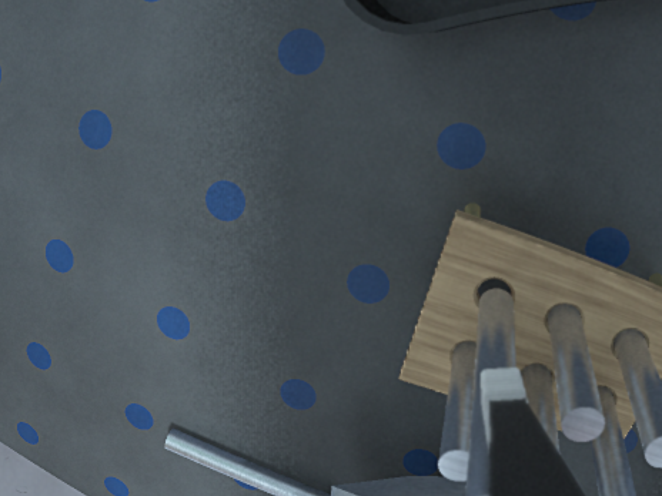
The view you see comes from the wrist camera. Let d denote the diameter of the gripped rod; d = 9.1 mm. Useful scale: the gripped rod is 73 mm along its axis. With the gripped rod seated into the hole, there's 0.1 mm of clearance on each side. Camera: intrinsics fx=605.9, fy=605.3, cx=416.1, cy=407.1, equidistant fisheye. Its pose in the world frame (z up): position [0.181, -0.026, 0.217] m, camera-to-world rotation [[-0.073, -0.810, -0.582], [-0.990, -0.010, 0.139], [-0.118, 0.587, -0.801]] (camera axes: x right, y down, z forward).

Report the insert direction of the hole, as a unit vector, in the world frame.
[0.00, 0.00, -1.00]

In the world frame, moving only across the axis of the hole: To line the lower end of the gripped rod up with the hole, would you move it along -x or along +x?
+x

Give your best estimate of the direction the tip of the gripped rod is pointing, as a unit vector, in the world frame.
[0.03, 0.00, -1.00]

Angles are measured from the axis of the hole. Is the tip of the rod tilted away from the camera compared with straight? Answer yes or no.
no

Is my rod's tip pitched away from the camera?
No.

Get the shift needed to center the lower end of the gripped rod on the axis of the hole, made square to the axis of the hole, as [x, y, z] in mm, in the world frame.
[0.8, 0.6, 0.0]

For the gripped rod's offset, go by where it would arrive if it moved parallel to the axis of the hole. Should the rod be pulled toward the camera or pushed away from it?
pulled

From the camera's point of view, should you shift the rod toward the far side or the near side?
The near side
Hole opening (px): (494, 296)
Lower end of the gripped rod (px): (496, 304)
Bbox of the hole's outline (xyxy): [476, 280, 511, 311]
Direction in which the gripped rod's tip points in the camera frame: [0.12, -0.61, 0.78]
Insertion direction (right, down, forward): [0.12, -0.59, 0.80]
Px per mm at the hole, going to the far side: 3.4
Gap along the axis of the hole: 3.3 mm
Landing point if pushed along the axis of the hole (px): (496, 298)
